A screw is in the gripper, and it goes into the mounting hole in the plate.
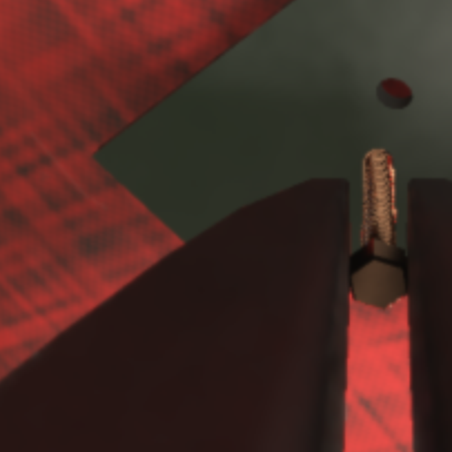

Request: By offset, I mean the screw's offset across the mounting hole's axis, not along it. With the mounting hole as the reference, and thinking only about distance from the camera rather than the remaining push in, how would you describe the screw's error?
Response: Further from the camera than the target

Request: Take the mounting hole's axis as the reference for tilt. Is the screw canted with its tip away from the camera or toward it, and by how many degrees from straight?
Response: Tip away from the camera, 14.1°

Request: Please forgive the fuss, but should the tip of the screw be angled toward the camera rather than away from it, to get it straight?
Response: Yes

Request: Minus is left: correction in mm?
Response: -1.0 mm

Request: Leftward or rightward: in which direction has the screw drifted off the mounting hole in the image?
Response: Rightward

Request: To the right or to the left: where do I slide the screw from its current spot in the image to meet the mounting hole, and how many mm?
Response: To the left, 1.0 mm

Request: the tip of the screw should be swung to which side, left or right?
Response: right
